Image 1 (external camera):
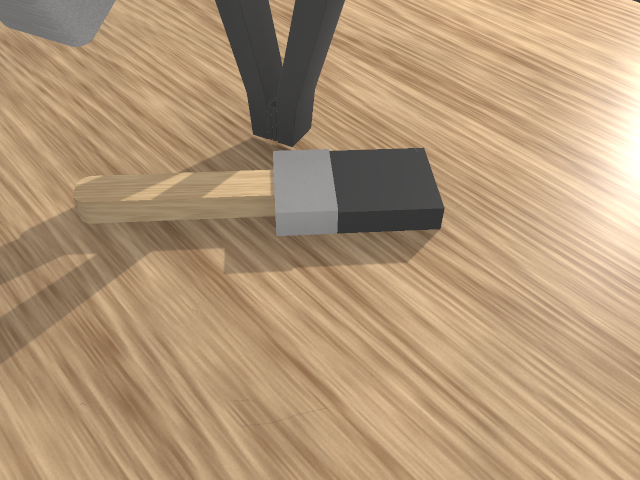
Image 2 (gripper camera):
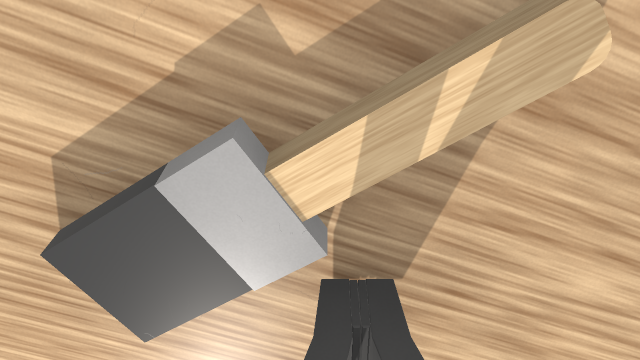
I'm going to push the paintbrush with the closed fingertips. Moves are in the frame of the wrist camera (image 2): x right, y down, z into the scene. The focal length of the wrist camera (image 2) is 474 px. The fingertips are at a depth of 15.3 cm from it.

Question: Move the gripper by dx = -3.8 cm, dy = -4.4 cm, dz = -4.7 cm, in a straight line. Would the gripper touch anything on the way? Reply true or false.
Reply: true

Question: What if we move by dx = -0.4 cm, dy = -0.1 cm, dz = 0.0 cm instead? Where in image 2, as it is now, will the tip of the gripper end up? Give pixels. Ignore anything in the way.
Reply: [345, 296]
